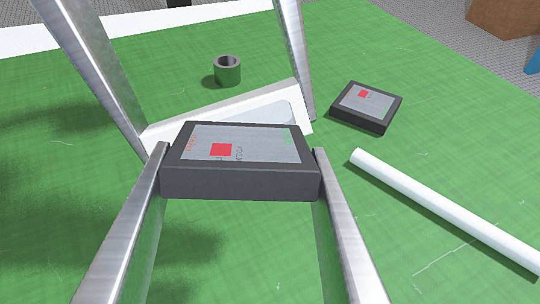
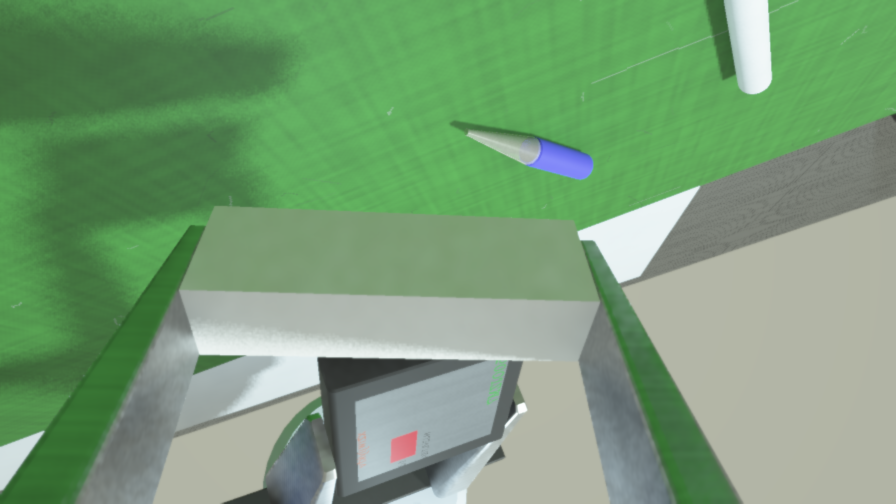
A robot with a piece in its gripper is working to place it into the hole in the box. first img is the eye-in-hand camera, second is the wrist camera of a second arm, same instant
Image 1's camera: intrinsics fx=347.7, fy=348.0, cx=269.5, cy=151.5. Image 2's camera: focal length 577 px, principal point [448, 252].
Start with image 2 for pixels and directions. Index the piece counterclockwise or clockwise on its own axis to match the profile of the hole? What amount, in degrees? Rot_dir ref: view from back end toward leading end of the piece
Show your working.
Across its leading end, its midline runs from [323, 372] to [521, 315]
Matched to the hole, that would run from [320, 339] to [533, 344]
So it's rolled about 21° clockwise
=> Counterclockwise, 21°
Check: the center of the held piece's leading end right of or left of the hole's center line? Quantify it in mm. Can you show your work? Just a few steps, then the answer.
Leading end at [429, 341], hole at [418, 317]
Gap along the axis ≈ 6.8 mm
Pushed straight in, it lands at [431, 318]
Its miss has a component of 12.6 px right
Scale that way ≈ 5.34 px/mm
Offset = 12.6 / 5.34 = 2.4 mm
=> Right, 2.4 mm
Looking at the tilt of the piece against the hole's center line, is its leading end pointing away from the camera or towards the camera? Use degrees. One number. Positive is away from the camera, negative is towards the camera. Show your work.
Leading end at [429, 341]
30 mm back along its center line: [420, 425]
If it were straight, that would be at [420, 425]
The difference has a component of 0.0 px towards the camera
At about 3.88 px/mm, that's 0.0 / 3.88 = 0.0 mm
Its back end leans asin(0.0 / 30) = 0° that way
=> 0
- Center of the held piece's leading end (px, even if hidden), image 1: [242, 134]
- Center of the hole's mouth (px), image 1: [237, 131]
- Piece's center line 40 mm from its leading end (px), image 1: [240, 183]
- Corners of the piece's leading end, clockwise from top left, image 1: [185, 121], [299, 125], [296, 147], [186, 143]
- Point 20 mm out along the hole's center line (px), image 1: [235, 150]
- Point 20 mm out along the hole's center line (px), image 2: [413, 381]
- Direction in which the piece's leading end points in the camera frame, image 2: [0.08, -0.74, -0.66]
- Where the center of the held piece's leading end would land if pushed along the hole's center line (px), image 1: [242, 128]
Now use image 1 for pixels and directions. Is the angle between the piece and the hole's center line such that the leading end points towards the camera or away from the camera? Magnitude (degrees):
0°
